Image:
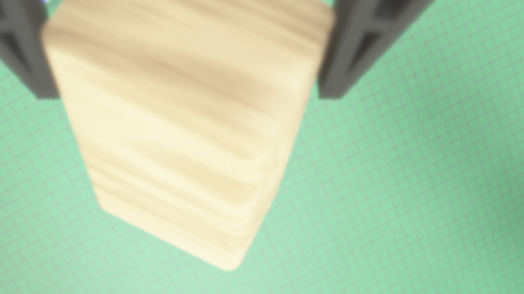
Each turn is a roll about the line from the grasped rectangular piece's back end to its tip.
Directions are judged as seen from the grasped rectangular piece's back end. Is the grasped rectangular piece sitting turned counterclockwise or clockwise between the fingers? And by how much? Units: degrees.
27° clockwise
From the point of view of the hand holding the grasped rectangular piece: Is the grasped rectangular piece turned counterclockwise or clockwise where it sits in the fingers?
clockwise
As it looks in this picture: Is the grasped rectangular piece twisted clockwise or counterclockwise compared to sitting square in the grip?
clockwise
